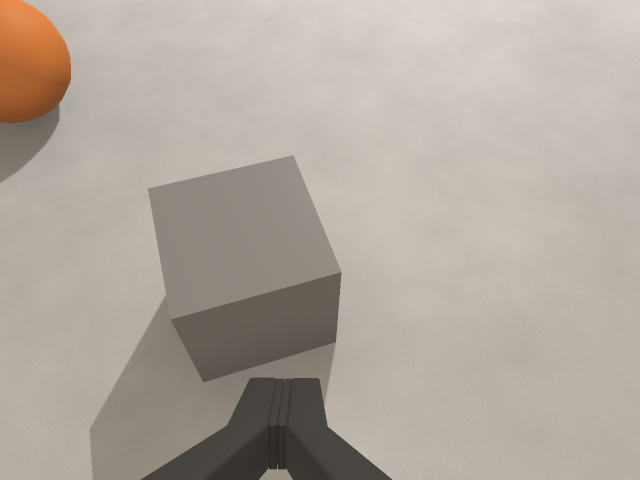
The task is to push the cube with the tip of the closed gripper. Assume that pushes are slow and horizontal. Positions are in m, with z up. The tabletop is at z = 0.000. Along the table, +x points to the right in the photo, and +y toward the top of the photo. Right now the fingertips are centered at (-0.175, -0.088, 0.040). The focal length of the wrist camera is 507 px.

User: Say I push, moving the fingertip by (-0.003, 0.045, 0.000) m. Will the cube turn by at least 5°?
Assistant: Yes.

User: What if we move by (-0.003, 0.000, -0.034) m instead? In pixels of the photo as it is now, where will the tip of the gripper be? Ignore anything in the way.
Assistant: (280, 427)

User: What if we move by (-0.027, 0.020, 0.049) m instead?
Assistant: (171, 255)
